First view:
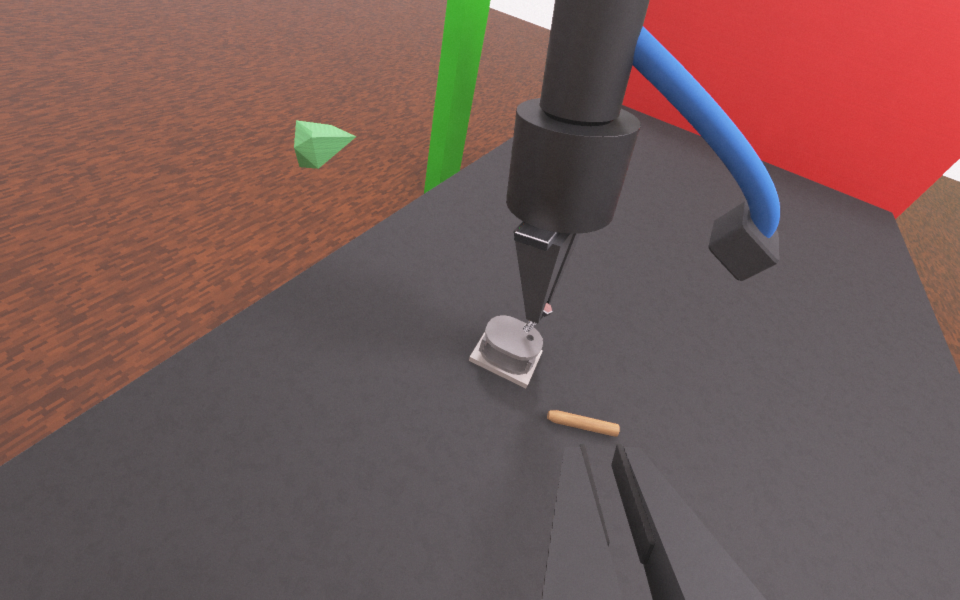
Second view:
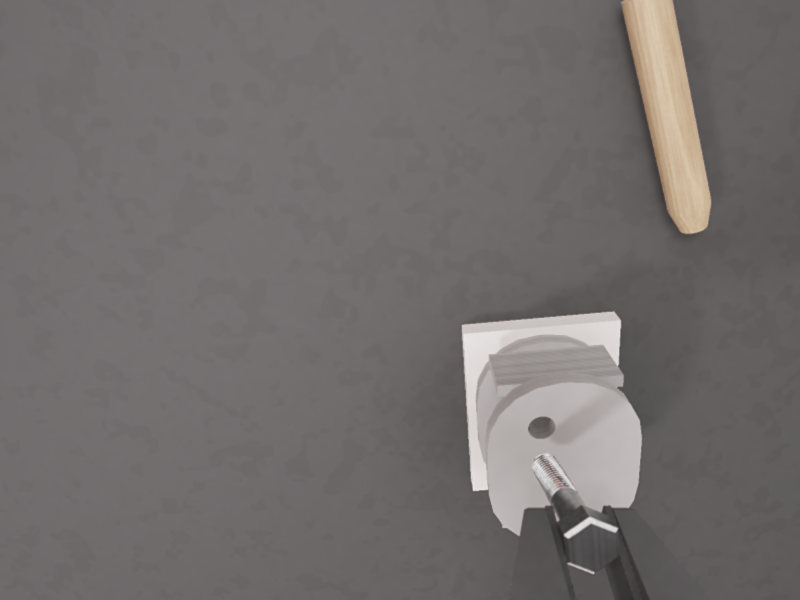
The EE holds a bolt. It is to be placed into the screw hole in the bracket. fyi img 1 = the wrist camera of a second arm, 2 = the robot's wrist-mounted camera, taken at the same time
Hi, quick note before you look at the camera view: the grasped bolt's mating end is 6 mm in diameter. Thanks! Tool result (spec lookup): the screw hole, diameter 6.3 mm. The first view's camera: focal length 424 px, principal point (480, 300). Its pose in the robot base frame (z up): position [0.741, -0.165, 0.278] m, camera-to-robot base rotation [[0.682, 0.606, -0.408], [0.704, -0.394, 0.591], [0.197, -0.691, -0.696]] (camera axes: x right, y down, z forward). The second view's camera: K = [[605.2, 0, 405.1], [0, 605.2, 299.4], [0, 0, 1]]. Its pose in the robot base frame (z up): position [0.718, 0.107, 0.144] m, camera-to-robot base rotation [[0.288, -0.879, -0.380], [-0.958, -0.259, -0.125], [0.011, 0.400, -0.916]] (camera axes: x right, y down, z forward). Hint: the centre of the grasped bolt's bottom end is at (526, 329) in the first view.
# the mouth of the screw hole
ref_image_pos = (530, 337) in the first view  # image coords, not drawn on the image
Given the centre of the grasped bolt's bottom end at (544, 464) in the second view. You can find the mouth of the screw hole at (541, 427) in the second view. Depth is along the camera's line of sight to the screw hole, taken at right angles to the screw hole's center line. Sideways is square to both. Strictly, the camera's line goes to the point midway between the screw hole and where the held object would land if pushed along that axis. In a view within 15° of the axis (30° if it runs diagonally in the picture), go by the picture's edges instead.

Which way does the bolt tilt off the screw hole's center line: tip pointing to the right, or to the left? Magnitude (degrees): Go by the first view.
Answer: 14° left
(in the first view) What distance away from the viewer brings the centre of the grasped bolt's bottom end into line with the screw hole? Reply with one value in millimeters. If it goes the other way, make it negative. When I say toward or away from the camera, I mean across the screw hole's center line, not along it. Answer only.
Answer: -0.8
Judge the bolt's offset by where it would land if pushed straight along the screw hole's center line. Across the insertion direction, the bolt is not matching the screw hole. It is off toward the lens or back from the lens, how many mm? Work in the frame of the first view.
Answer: Back from the lens, 0.8 mm.
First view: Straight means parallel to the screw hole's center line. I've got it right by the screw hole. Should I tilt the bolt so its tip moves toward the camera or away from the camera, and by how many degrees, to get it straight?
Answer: Tip toward the camera, 3°
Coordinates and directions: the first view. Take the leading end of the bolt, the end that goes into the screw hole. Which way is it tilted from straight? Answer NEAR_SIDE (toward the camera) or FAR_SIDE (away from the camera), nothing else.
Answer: FAR_SIDE
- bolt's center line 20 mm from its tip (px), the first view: (538, 316)
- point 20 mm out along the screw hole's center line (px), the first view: (537, 321)
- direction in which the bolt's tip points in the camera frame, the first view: [-0.39, 0.55, 0.74]
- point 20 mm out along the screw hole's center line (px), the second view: (563, 487)
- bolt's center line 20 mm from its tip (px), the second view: (571, 510)
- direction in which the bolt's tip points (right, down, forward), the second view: [-0.03, -0.17, 0.98]
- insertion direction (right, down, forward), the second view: [-0.01, -0.40, 0.92]
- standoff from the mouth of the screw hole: 5.8 mm
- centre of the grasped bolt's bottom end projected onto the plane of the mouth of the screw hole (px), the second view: (539, 448)
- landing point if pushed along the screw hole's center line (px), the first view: (524, 334)
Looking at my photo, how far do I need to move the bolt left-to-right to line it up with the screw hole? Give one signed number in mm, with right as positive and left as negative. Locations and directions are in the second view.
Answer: +2.1 mm
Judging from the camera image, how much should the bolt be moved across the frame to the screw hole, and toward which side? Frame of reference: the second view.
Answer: 2.1 mm toward the right
